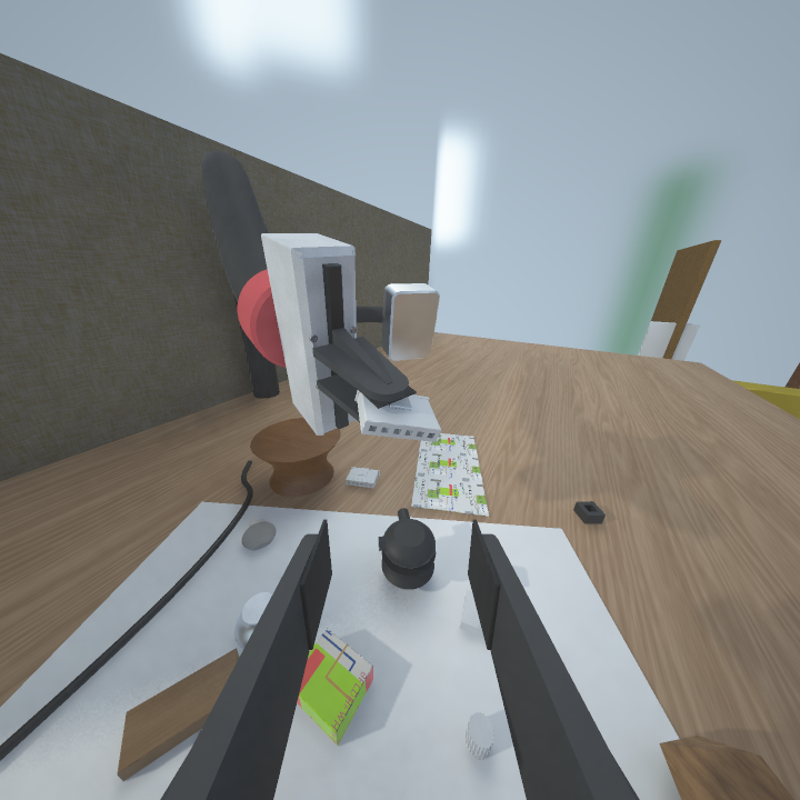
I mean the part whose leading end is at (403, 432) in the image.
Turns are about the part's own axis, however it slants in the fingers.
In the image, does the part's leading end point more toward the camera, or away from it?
Toward
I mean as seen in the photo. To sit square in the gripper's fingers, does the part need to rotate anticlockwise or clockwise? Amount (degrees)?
Anticlockwise, 15°
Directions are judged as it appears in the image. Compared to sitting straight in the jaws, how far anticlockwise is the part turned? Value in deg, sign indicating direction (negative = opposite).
-15
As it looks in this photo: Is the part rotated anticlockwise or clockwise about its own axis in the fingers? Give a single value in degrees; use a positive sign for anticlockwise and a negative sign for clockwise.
-15
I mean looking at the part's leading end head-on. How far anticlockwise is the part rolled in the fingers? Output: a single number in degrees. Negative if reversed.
-15
